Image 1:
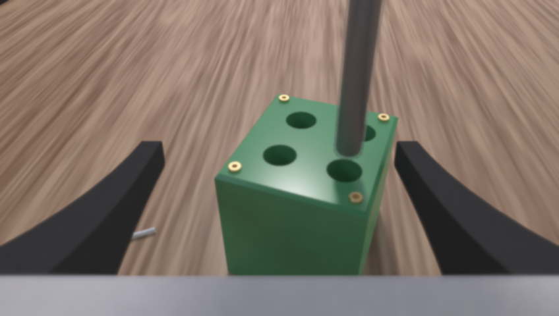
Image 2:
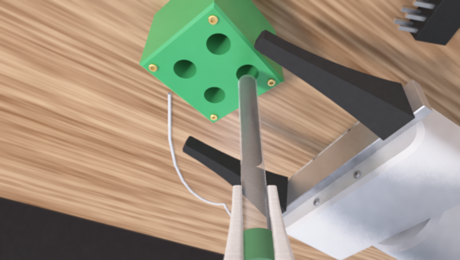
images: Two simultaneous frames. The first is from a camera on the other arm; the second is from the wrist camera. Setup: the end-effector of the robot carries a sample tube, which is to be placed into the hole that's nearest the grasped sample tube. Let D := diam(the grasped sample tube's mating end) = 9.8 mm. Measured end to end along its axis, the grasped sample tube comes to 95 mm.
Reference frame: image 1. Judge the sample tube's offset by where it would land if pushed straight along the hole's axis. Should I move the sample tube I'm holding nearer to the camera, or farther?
I should move it nearer.
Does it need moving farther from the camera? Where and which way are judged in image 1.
No.
